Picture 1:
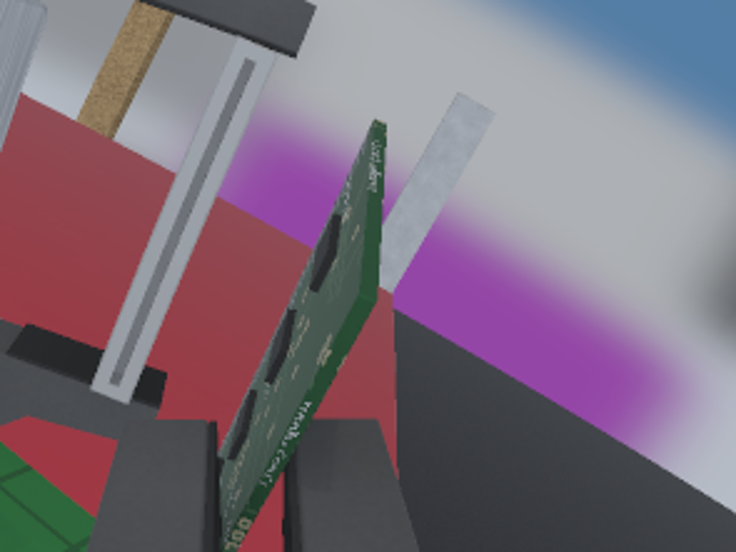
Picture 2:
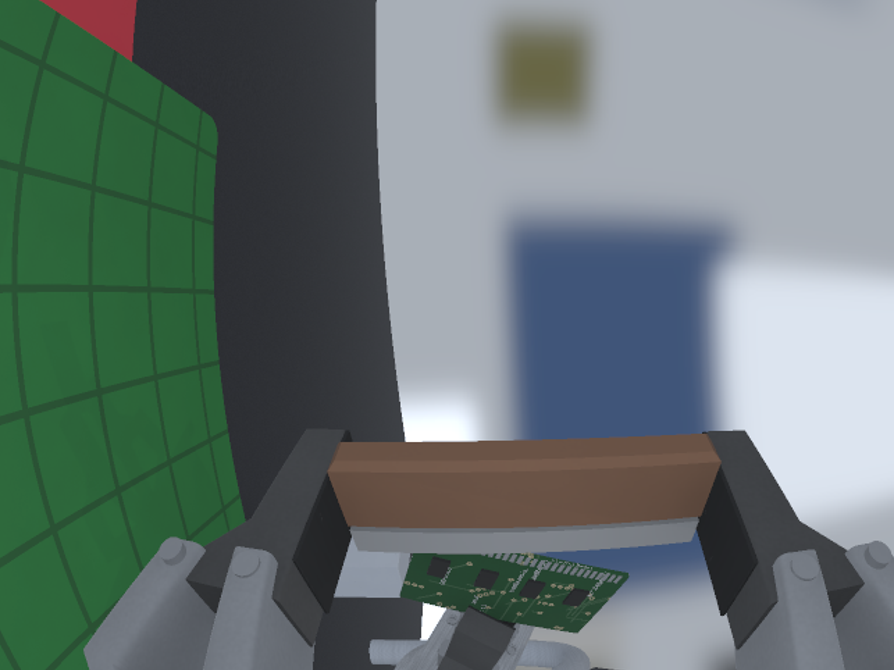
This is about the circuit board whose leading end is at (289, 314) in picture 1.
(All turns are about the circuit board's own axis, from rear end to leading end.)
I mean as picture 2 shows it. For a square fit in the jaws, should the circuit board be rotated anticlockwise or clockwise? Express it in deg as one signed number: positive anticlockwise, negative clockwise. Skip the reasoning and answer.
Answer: -19

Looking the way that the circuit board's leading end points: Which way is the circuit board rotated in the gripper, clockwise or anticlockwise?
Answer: clockwise

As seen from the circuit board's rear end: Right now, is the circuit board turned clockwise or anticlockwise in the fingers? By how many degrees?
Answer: clockwise, 19 deg
